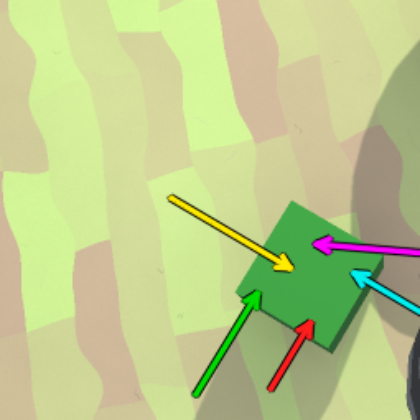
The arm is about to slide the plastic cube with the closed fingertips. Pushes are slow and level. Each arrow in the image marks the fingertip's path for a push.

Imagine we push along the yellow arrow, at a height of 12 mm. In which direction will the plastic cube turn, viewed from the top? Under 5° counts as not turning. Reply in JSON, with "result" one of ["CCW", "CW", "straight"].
{"result": "straight"}
